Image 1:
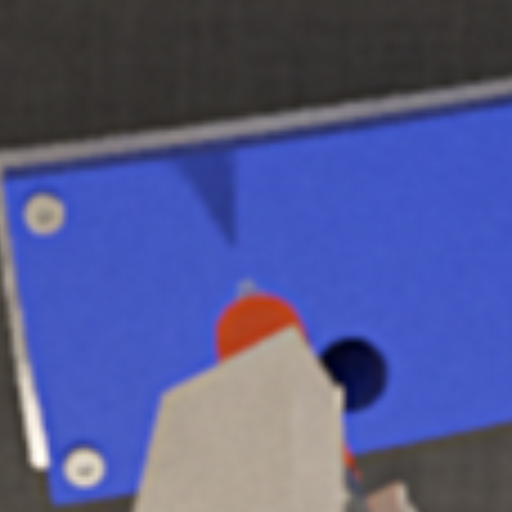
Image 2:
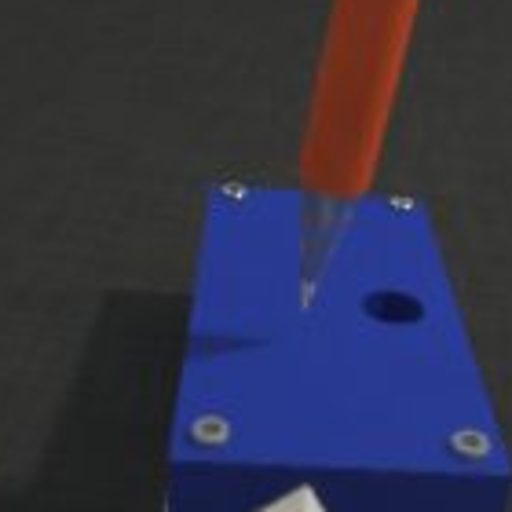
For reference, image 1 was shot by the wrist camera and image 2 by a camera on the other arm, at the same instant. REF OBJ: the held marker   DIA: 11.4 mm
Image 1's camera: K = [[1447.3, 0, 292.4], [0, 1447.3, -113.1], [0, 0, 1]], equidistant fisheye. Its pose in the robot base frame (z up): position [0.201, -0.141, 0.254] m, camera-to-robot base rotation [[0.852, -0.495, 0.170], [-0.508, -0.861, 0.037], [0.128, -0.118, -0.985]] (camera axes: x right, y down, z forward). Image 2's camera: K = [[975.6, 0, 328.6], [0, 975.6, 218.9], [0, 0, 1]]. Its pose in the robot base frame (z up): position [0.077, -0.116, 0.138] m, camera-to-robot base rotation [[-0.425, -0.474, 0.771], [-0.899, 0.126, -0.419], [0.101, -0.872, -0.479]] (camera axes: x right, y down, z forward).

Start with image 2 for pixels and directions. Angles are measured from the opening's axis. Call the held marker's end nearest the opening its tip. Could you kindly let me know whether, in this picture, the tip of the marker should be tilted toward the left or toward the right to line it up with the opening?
The tip should be tilted toward the right.

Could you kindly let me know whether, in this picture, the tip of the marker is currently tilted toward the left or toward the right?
The tip is tilted toward the left.

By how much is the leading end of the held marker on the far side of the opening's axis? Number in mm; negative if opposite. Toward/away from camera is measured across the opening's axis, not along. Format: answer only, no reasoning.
-17.2

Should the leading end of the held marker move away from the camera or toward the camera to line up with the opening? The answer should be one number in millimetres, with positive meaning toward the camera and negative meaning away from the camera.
-17.2

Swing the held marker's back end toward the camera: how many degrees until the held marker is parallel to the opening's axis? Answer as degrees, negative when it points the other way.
-6.0

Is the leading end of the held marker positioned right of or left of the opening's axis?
left

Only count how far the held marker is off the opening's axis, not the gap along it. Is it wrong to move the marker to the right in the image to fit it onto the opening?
No
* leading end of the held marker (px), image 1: [246, 284]
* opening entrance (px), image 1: [350, 375]
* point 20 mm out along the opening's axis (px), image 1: [383, 403]
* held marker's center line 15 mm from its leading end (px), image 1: [253, 312]
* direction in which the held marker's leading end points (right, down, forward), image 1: [-0.09, 0.01, 1.00]
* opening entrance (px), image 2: [392, 306]
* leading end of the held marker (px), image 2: [302, 308]
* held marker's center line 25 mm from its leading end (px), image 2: [332, 183]
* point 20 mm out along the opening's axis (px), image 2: [406, 211]
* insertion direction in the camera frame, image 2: [-0.10, 0.90, 0.41]
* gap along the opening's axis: 7.1 mm
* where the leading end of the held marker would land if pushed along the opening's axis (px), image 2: [298, 343]
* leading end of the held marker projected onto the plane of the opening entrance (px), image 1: [238, 277]
